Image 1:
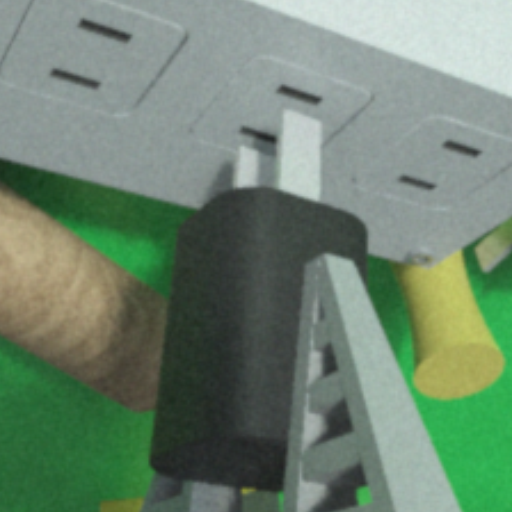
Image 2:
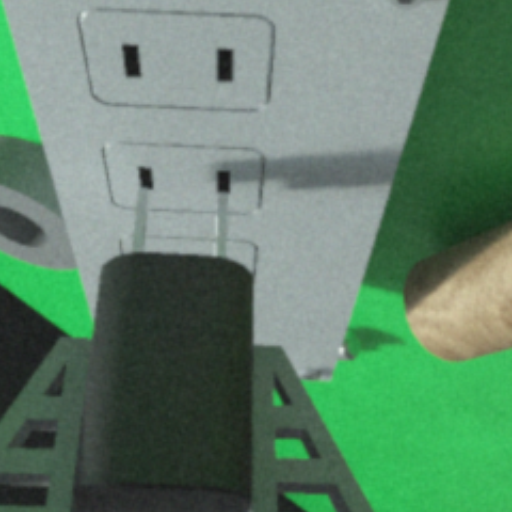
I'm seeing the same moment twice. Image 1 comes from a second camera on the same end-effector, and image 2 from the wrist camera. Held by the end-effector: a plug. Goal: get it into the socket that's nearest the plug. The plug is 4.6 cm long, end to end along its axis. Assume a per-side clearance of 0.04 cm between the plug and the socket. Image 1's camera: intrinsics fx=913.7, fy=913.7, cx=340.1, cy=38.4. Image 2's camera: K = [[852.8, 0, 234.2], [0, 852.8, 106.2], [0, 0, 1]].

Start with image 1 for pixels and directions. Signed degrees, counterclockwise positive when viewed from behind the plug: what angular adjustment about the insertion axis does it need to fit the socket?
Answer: +4
